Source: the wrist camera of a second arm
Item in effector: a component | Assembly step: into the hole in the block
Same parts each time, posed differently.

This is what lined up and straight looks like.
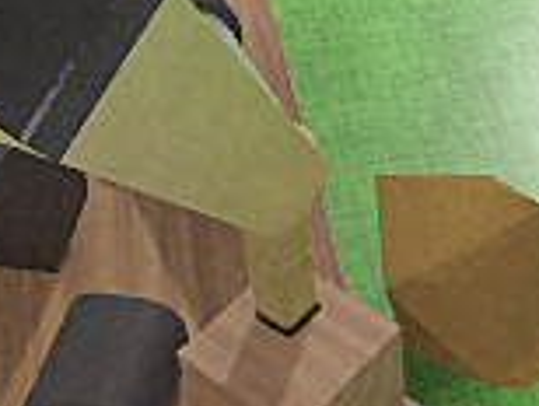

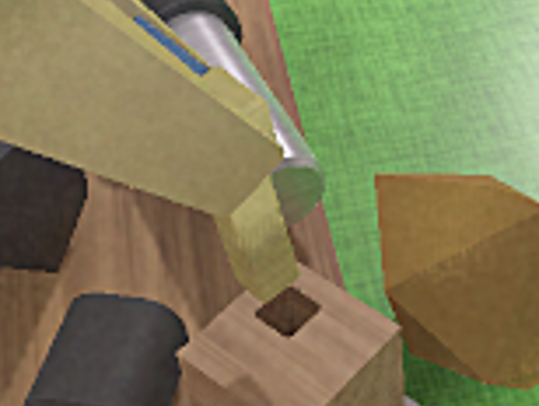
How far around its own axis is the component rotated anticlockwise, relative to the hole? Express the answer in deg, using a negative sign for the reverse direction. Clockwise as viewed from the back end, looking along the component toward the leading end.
-10
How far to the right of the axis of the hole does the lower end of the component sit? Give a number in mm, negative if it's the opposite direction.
-3
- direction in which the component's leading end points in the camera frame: [0.13, 0.69, 0.71]
